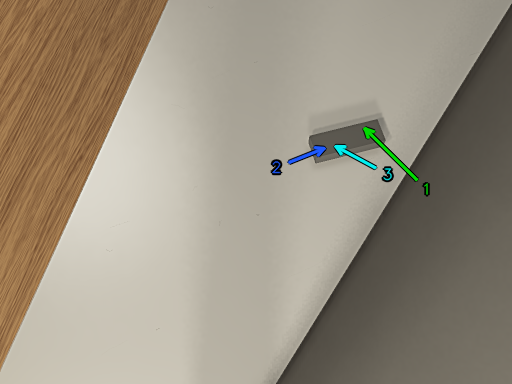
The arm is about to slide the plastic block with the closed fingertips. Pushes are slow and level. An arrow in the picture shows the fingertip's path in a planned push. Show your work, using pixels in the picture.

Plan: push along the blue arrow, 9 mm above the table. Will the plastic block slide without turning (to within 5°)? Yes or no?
Center of mass: [346, 141]
Path: [289, 162] to [324, 148]
Looking along the push, its line passes 1 mm left of the center of mass.
That leaves almost no lever to turn it.
Answer: Yes
